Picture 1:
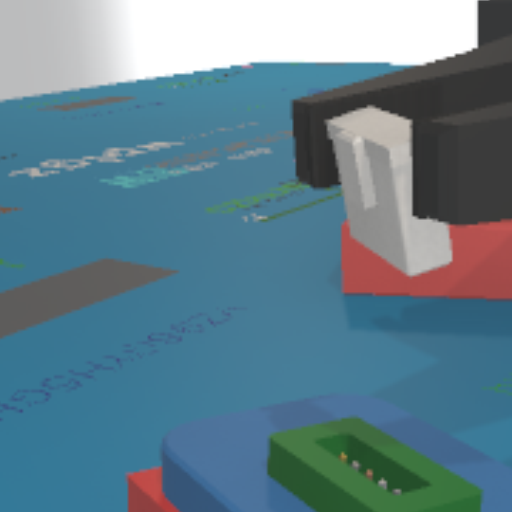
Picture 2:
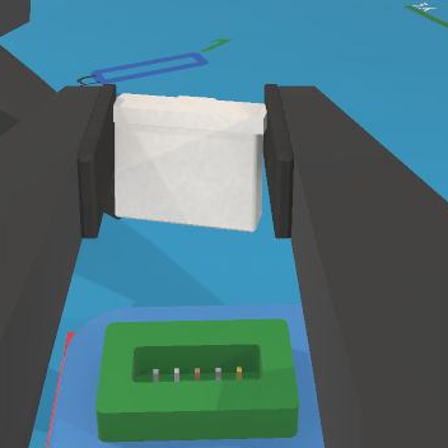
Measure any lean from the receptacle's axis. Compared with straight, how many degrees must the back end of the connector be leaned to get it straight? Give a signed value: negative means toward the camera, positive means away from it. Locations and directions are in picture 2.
-16°
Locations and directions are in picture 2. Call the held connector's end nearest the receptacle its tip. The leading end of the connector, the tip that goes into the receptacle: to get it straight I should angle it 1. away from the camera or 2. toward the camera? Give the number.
1
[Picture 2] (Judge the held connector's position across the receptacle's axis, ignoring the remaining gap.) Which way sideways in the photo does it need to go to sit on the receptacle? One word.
right
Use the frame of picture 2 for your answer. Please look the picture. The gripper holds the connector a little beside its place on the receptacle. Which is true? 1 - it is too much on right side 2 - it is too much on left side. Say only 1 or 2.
2
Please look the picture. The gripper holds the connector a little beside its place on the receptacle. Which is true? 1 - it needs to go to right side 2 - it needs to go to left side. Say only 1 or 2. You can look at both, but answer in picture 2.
1
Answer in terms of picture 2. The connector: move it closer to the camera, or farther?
Farther
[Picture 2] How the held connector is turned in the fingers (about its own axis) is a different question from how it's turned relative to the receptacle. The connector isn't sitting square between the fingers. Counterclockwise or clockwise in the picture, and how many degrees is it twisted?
Clockwise, 13°
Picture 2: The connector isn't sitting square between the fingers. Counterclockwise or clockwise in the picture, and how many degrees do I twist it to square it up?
Counterclockwise, 13°
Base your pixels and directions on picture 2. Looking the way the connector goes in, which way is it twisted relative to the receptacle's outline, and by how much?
Clockwise, 14°
